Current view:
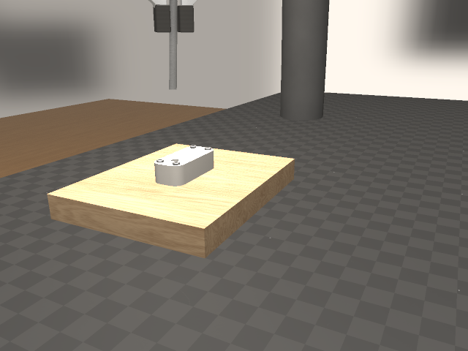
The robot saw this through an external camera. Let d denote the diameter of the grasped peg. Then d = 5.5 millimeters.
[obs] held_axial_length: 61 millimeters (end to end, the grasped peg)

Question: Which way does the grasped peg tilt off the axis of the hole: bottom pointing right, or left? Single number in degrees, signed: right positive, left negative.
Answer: -3
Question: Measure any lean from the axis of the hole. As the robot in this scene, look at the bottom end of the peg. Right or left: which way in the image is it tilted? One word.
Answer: left
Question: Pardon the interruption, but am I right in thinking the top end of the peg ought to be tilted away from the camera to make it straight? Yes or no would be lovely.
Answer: No
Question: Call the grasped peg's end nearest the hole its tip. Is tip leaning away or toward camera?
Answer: toward
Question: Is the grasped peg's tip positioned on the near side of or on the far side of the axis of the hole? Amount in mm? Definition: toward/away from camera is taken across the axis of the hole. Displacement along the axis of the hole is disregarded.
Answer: Can't tell exactly from this view: somewhere between 9.0 mm to the near side and 3.0 mm to the far side. I'd look again from closer, or from another side.
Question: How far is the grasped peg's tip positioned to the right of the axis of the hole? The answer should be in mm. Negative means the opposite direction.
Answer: 1.2
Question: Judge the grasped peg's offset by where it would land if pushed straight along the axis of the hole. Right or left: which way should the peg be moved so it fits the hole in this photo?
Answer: left
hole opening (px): (174, 160)
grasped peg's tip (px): (172, 89)
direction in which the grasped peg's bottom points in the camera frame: [-0.04, 0.97, 0.23]
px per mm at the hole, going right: 1.3
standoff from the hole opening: 53.9 mm
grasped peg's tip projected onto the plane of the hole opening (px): (176, 160)
